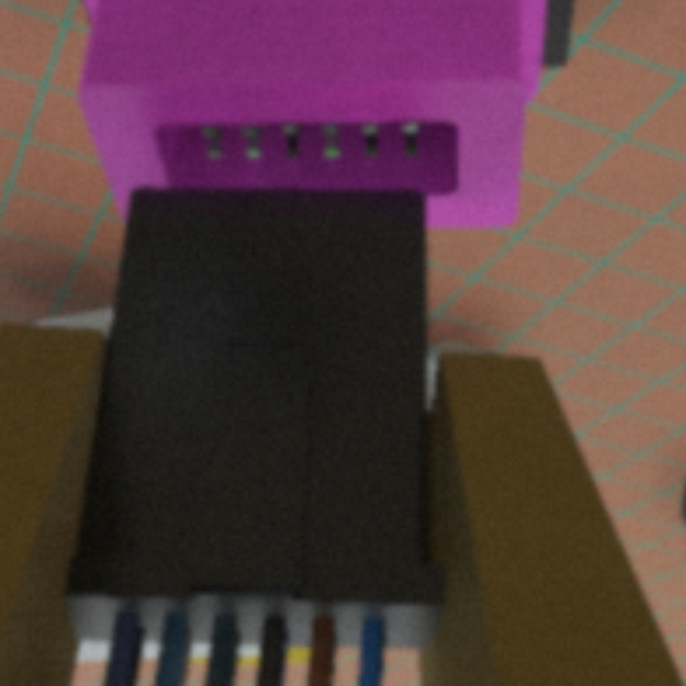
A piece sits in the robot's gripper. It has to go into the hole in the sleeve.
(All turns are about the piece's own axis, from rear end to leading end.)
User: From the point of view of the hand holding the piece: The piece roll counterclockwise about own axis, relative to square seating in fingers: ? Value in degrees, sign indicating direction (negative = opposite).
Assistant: 6

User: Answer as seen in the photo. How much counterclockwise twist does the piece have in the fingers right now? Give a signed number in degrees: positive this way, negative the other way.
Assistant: 6

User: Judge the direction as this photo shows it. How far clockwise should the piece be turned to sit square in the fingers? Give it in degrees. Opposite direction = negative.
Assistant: 6
